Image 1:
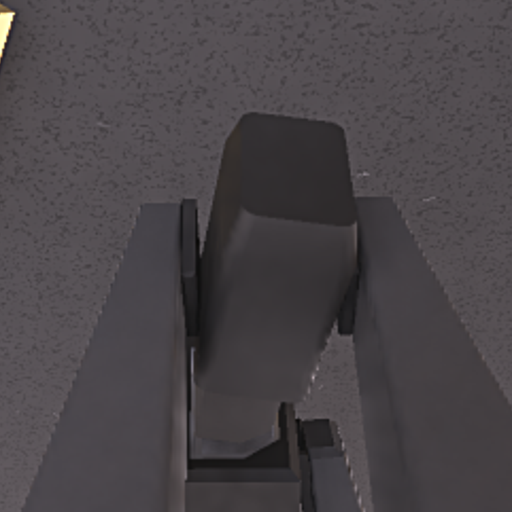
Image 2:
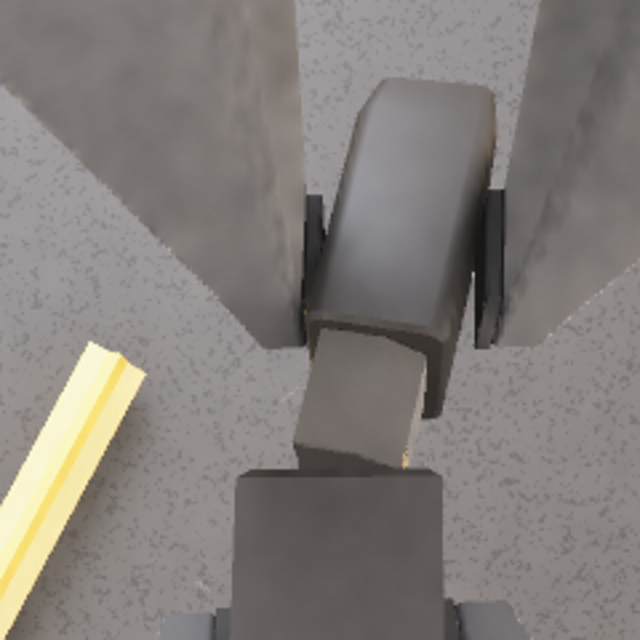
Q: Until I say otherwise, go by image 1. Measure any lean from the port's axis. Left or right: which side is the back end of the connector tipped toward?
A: Right
